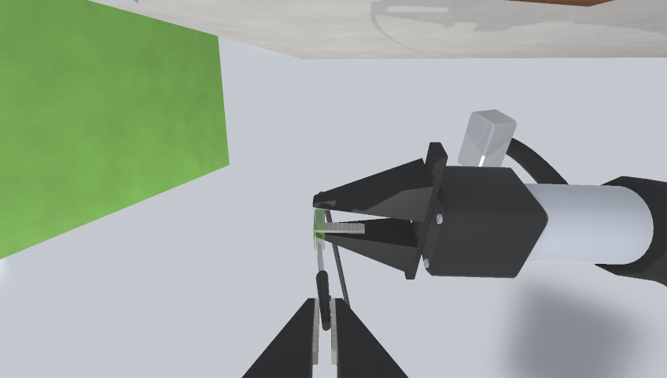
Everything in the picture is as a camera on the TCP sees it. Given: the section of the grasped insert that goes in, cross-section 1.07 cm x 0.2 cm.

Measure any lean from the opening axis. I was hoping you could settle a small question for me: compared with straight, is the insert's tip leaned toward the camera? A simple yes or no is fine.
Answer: Yes
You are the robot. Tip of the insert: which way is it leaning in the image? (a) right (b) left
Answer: b
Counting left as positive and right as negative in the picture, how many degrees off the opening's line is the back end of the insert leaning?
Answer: -5°
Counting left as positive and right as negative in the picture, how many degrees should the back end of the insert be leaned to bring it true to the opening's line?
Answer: 5°
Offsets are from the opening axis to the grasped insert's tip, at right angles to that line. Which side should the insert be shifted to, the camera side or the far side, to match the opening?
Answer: The camera side, 3 mm.
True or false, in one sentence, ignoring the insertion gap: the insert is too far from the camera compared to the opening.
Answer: True, it is too far from the camera.
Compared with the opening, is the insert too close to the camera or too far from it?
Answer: Too far
